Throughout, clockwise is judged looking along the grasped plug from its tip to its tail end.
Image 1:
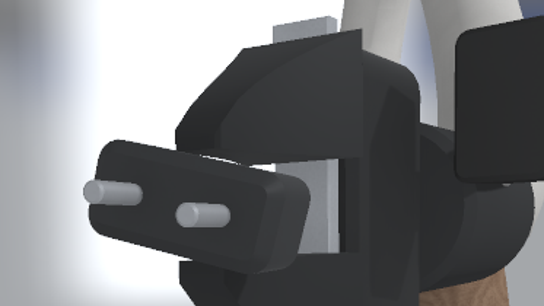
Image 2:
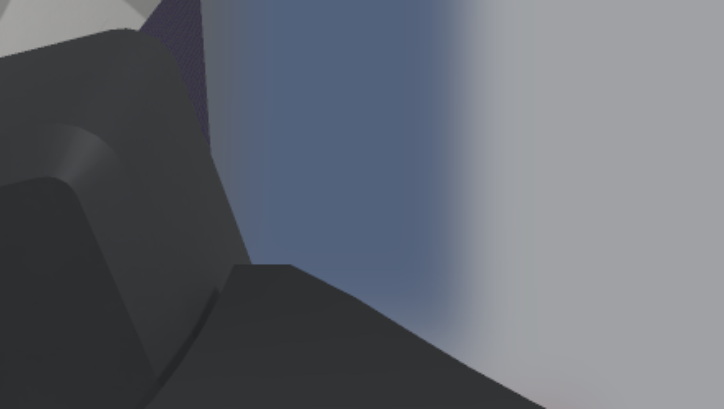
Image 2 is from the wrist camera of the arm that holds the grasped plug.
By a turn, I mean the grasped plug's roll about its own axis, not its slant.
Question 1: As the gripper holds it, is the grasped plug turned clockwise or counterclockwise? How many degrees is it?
Clockwise, 14.9°

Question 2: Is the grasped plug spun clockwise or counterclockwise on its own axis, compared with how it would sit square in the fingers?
Clockwise
